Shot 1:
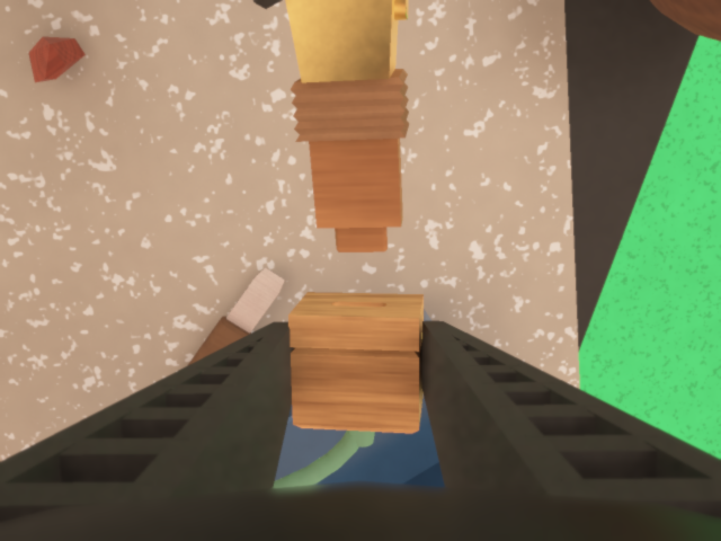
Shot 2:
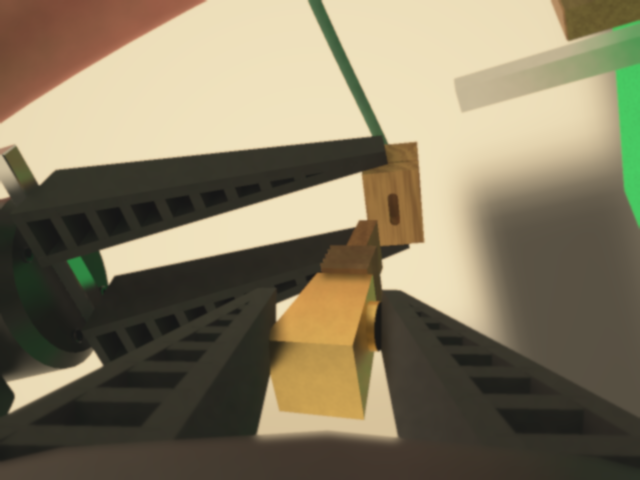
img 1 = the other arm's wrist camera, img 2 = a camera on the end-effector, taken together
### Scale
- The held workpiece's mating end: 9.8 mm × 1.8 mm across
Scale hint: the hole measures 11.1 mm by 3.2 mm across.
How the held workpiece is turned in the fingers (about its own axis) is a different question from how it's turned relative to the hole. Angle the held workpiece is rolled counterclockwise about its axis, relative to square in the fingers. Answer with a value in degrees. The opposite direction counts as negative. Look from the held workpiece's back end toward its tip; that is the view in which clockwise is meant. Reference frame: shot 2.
9
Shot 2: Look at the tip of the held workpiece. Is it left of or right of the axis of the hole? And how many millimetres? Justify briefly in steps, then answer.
Tip at (375, 235), hole at (393, 209)
Gap along the axis ≈ 12.1 mm
Pushed straight in, it lands at (376, 215)
Its miss has a component of 17.4 px left
Scale that way ≈ 3.28 px/mm
Offset = 17.4 / 3.28 = 5.3 mm
=> left, 5.3 mm
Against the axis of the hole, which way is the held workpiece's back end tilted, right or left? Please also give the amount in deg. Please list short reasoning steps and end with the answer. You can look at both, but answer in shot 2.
Tip at (375, 235)
50 mm back along its center line: (328, 344)
If it were straight, that would be at (368, 348)
The difference has a component of 39.8 px left
At about 4.54 px/mm, that's 39.8 / 4.54 = 8.8 mm
Its back end leans asin(8.8 / 50) = 10° that way, so its tip points right
=> left, 10 degrees
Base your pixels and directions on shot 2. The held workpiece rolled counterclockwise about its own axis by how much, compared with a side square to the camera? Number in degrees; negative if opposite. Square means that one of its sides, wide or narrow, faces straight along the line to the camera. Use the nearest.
26
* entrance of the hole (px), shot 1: (359, 304)
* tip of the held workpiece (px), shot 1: (362, 250)
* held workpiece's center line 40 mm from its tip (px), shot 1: (347, 25)
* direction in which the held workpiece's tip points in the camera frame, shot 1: [0.06, 0.92, 0.39]
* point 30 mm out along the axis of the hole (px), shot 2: (393, 262)
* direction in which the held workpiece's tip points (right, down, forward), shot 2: [0.28, -0.49, 0.82]
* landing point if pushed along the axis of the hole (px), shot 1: (363, 312)
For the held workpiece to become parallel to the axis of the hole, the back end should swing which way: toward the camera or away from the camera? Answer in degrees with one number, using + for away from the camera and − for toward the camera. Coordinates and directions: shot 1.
10
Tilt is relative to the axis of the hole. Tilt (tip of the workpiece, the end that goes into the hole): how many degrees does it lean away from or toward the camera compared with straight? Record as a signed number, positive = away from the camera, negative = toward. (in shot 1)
10°
